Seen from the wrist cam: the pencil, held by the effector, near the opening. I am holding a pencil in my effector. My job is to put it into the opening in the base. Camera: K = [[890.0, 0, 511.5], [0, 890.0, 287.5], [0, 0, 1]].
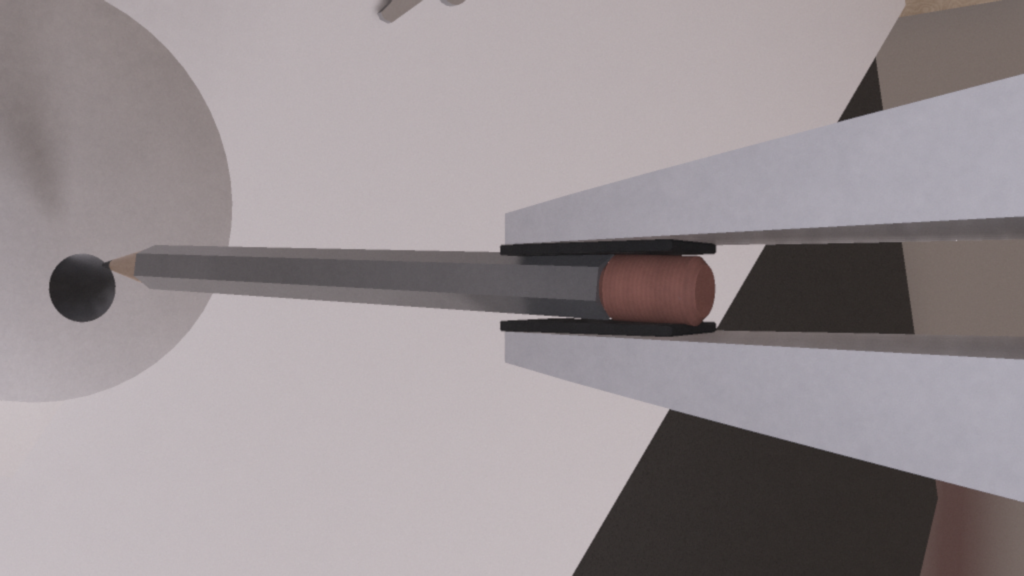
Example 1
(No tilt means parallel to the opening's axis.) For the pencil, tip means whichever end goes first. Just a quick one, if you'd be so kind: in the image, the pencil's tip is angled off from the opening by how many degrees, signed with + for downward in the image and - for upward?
-2.3°
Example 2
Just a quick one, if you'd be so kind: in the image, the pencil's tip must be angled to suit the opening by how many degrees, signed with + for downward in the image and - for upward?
+2.3°
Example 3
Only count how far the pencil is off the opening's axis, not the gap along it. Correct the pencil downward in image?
Yes
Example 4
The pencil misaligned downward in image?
No
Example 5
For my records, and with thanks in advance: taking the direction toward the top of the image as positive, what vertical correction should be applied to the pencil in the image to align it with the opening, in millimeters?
-4 mm
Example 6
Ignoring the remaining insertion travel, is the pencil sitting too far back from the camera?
No.
